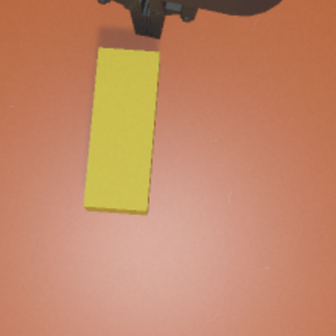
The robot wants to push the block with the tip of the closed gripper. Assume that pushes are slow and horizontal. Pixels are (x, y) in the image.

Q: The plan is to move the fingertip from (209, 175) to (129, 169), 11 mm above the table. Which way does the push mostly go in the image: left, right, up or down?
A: left

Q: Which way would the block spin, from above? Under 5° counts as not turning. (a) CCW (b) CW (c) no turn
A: b
